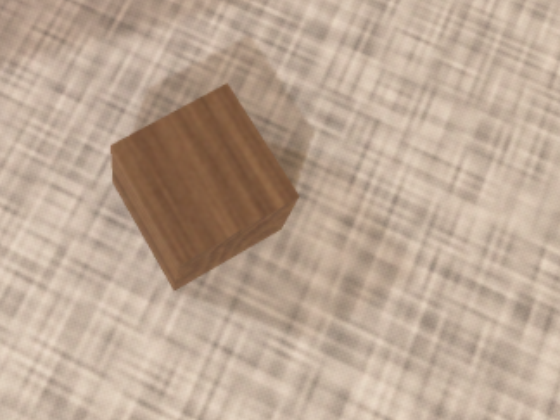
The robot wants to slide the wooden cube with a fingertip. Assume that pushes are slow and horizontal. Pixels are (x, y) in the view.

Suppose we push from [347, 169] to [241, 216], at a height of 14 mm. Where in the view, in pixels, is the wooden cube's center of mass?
[200, 189]

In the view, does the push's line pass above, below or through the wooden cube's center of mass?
Below it

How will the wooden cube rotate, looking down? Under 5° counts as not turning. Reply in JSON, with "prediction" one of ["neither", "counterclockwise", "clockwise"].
{"prediction": "clockwise"}
